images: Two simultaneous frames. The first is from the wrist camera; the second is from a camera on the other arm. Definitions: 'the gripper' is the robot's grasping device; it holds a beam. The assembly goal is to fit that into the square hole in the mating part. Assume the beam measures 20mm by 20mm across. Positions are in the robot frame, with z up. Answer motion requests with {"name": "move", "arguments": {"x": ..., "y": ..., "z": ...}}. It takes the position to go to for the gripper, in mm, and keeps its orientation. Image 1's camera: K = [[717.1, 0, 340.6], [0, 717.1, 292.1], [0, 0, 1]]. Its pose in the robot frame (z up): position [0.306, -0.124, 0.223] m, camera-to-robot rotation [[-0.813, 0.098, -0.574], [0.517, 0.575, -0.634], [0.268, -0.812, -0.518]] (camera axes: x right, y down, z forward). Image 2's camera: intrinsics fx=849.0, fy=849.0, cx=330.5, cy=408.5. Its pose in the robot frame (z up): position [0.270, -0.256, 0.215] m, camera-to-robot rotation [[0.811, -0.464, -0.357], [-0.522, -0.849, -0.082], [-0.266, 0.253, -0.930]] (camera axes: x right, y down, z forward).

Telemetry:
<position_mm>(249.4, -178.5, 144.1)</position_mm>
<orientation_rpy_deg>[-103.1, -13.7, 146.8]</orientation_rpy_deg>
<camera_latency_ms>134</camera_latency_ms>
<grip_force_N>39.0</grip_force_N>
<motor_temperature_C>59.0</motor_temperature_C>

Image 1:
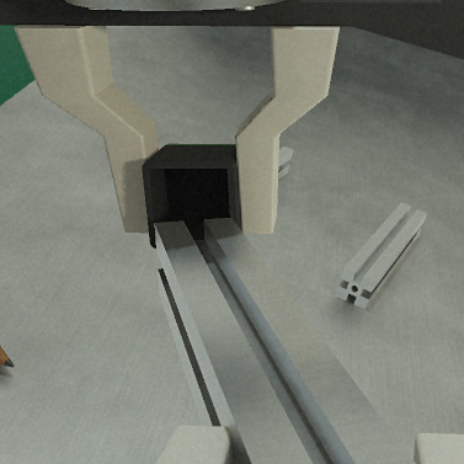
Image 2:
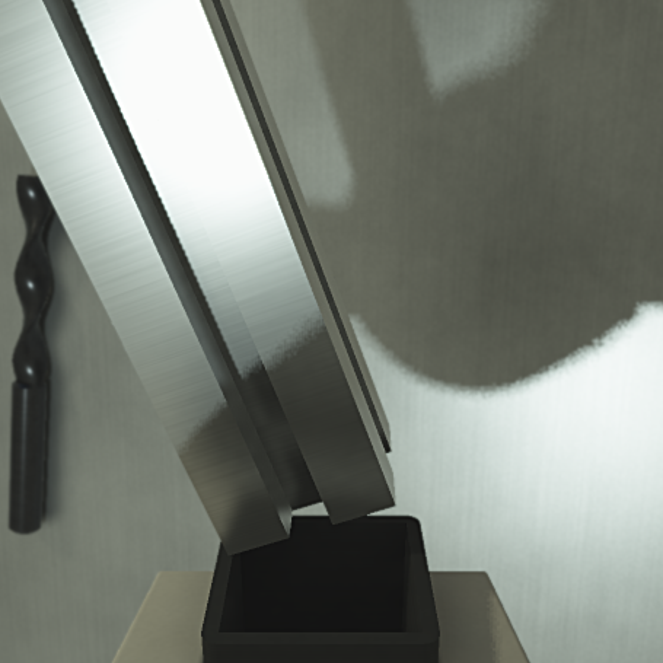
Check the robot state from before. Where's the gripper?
(249.4, -178.5, 144.1)
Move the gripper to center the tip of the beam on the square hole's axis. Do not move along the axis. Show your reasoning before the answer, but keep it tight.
Now at (249.4, -178.5, 144.1)
Move by (2.4, -4.0, 11.7)
x: 249.4 + 2.4 = 251.8
y: -178.5 - 4.0 = -182.5
z: 144.1 + 11.7 = 155.8
Answer: {"name": "move", "arguments": {"x": 251.8, "y": -182.5, "z": 155.8}}
